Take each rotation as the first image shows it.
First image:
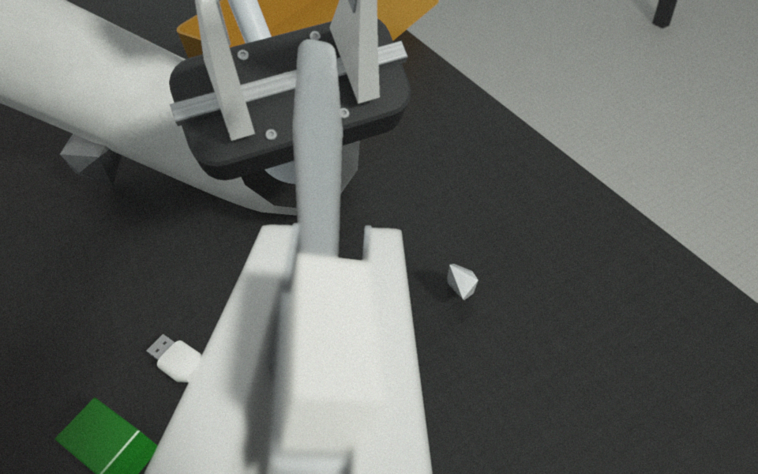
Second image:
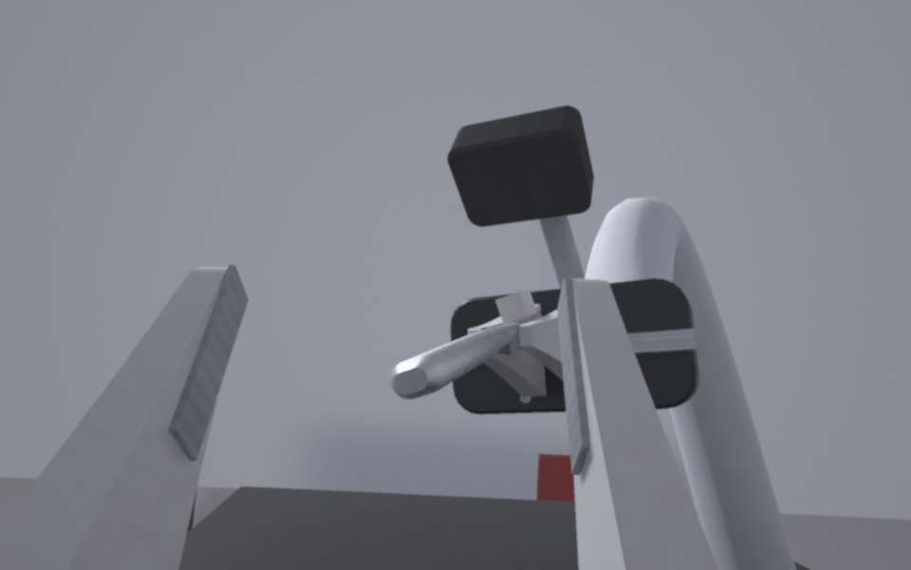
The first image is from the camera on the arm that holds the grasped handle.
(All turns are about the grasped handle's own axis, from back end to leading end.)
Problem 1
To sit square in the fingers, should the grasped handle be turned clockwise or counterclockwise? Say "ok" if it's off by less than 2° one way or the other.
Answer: counterclockwise

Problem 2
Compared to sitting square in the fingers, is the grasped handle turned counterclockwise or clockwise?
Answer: clockwise

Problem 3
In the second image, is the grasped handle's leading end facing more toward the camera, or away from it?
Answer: toward
